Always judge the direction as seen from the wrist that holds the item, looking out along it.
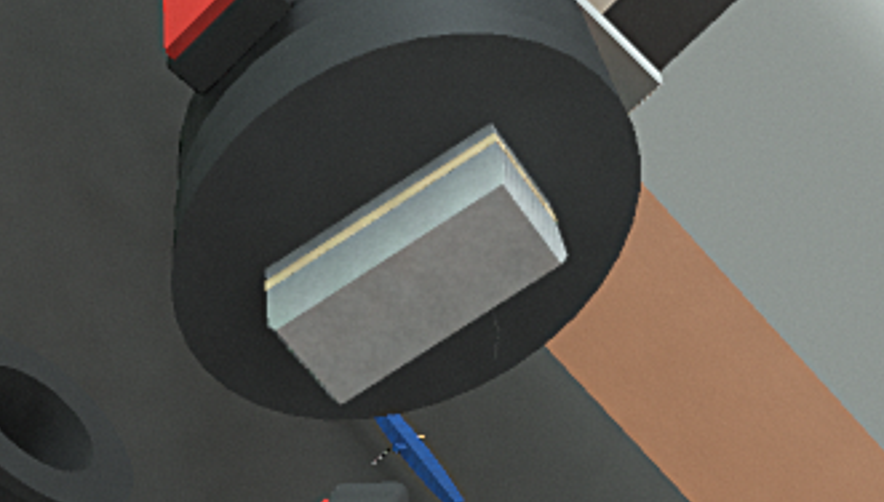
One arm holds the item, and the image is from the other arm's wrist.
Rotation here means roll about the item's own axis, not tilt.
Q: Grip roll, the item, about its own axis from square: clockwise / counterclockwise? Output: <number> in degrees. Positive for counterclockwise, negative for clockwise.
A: 11
